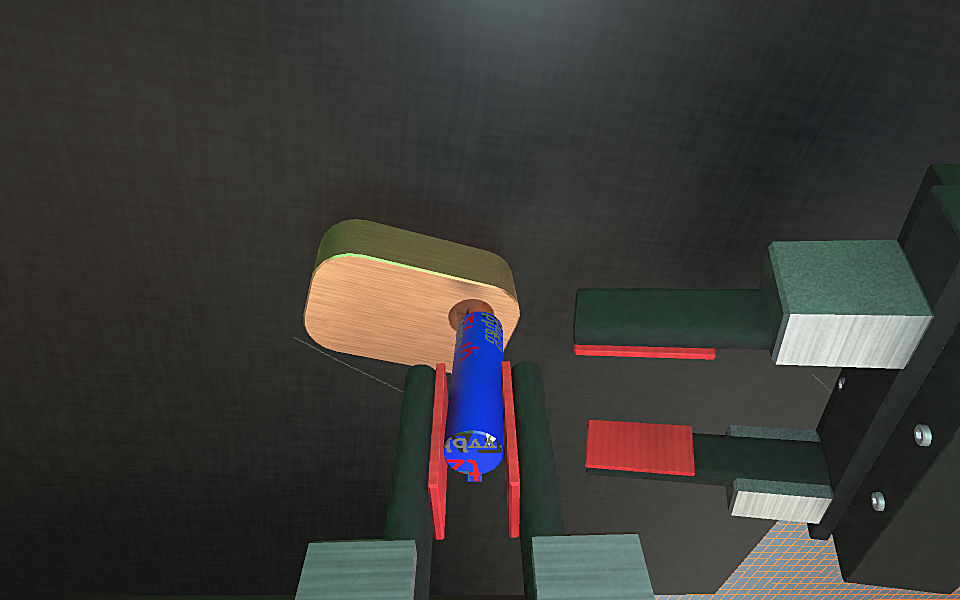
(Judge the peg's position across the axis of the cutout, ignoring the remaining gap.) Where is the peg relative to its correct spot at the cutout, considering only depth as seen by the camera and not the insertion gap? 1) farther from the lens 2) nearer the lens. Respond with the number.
2
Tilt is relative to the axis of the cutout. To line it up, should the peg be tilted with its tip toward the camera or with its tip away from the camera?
Tilt it 8.0° with its tip toward the camera.
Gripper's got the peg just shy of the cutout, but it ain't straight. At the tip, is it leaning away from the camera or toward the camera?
Away
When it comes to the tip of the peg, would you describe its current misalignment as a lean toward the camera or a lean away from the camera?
Away
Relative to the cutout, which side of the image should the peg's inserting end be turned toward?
Left
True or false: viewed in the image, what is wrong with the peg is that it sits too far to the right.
True
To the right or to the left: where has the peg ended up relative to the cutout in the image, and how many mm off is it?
To the right, 2.2 mm
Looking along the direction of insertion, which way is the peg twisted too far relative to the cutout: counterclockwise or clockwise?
counterclockwise
